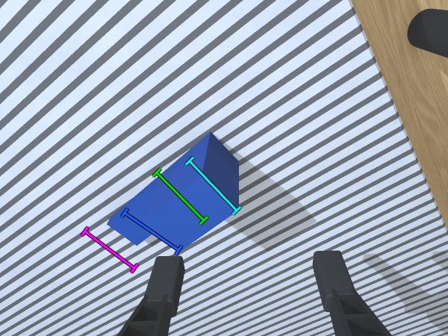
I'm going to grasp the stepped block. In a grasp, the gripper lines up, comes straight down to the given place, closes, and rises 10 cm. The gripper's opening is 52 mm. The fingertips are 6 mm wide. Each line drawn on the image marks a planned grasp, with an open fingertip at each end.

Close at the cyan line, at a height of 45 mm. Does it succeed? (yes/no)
yes
